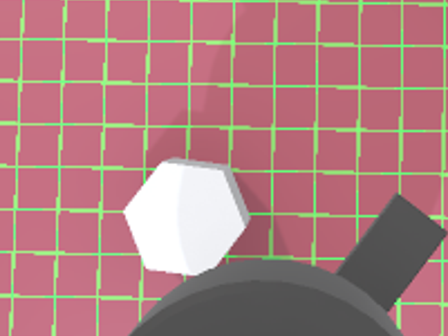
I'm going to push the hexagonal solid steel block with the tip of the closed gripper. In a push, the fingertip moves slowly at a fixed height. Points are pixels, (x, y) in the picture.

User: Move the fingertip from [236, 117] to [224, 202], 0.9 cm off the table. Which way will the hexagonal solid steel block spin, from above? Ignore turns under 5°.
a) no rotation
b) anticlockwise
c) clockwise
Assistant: c
